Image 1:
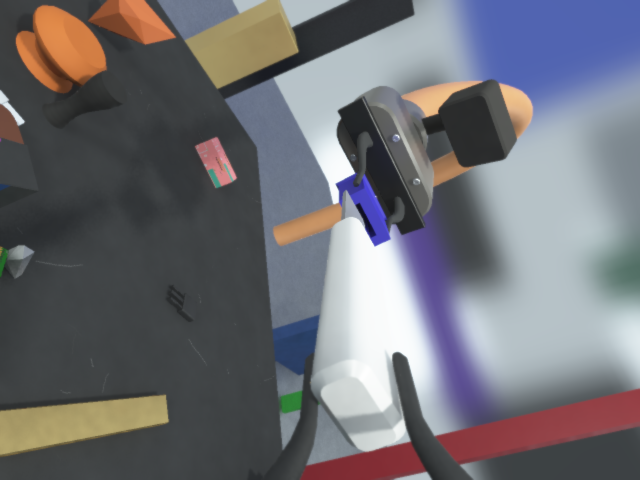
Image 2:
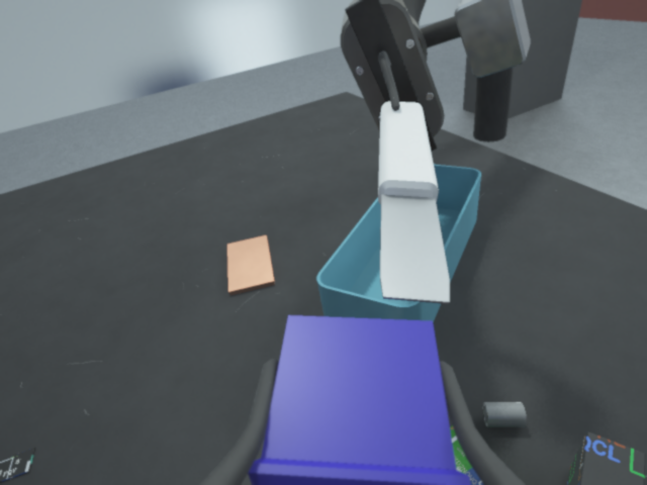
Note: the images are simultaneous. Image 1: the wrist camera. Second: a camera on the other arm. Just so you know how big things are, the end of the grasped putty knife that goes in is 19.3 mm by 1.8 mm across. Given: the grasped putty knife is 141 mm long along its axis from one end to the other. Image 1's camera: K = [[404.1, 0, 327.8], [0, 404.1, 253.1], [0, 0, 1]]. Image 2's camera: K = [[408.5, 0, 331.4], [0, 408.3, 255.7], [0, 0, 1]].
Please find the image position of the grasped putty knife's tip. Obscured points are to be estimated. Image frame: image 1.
(353, 205)
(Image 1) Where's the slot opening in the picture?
(365, 220)
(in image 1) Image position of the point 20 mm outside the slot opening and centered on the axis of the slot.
(367, 233)
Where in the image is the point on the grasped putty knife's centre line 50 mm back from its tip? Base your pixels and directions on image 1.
(354, 239)
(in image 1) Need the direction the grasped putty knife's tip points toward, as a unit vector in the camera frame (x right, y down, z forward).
[0.05, -0.38, 0.92]
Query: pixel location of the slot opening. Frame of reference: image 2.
(358, 339)
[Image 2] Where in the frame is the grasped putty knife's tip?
(415, 300)
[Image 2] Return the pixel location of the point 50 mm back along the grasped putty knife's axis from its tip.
(408, 202)
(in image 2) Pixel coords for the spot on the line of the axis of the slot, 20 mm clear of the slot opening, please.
(359, 283)
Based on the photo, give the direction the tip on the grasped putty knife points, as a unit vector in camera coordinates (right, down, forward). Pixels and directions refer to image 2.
[-0.10, 0.63, -0.77]
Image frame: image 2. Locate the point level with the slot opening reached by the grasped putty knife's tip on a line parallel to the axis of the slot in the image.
(421, 342)
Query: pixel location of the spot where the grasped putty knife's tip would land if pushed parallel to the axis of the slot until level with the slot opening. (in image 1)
(352, 197)
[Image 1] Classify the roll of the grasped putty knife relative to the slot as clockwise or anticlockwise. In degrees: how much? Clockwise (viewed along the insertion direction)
anticlockwise, 1.4°
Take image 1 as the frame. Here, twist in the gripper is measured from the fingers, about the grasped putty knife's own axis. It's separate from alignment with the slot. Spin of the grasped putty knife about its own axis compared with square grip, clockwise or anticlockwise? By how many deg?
anticlockwise, 28.5°
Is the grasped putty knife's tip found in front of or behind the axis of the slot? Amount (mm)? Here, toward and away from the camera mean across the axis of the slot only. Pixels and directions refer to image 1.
in front, 14.5 mm
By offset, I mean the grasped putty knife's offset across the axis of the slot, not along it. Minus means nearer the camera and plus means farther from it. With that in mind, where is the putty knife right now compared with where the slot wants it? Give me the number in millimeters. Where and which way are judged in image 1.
-14.5 mm
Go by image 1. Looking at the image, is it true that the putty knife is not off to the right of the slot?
Yes
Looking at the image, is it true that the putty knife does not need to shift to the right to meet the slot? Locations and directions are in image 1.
No
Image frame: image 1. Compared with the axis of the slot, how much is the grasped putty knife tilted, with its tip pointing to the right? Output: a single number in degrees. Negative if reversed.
+1.6
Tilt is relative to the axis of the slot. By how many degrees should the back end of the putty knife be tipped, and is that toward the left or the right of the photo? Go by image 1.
1.6°, toward the right.
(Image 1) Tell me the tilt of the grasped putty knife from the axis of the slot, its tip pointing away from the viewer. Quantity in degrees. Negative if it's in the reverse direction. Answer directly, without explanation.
+1.9
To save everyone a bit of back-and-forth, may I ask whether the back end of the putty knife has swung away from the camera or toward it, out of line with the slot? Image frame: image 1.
Toward
